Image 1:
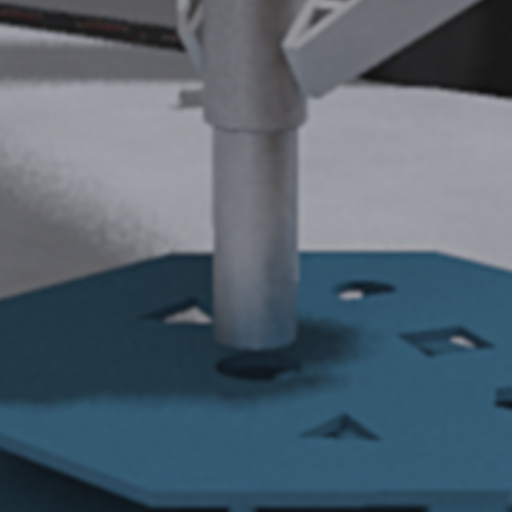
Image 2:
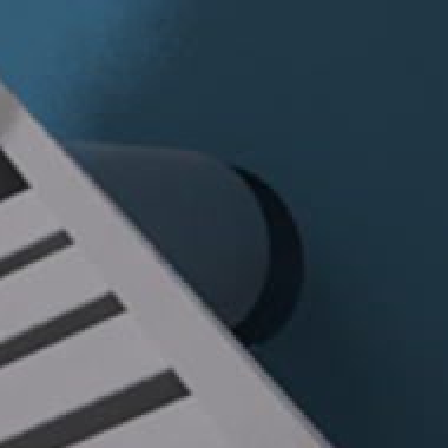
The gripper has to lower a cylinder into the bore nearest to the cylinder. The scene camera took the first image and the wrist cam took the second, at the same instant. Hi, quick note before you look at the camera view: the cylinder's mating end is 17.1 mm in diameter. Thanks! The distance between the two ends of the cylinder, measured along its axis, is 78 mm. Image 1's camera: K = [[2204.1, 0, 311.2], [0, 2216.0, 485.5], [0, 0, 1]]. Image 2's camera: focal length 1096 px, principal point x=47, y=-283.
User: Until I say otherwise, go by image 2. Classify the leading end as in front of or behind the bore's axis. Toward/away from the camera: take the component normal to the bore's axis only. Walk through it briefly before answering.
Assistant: Image 2: leading end at x=185, y=241, bore at x=219, y=255
Image 1: leading end at x=255, y=335, bore at x=258, y=366
Let g be the gap along the axis, d the offset away from image 2's camera, and s the offset downward in image 2
s ≈ -1.7 mm
In image 2 it looks 3.1 mm out along the axis: 0.31 g + 0.95 d + 0.02 s = 3.1
In image 1 it looks 6.3 mm out along the axis: 0.95 g - 0.24 d + 0.22 s = 6.3
Solving: g = 7.3 mm, d = 0.9 mm
Final answer: Behind

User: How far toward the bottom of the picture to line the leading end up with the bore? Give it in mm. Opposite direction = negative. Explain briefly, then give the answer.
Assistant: Leading end at x=185, y=241, bore at x=219, y=255
Gap along the axis ≈ 7.3 mm
Pushed straight in, it lands at x=207, y=238
Its miss has a component of 17.8 px toward the top of the picture
Scale that way ≈ 10.66 px/mm
Offset = 17.8 / 10.66 = 1.7 mm
Final answer: +1.7

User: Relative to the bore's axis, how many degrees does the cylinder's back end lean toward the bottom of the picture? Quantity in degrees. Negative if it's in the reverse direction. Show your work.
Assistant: Leading end at x=185, y=241
10 mm back along its center line: x=148, y=246
If it were straight, that would be at x=149, y=246
The difference has a component of 0.3 px toward the top of the picture
At about 12.06 px/mm, that's 0.3 / 12.06 = 0.0 mm
Its back end leans asin(0.0 / 10) = 0° that way
Final answer: 0
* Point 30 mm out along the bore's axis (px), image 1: x=258, y=224
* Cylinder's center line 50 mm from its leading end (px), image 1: x=255, y=90
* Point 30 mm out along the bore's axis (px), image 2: x=109, y=274
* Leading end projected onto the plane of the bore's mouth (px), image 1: x=255, y=369

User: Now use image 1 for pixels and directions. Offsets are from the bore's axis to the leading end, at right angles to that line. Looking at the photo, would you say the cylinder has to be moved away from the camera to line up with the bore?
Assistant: Yes

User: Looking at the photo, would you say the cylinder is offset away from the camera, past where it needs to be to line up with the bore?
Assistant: No
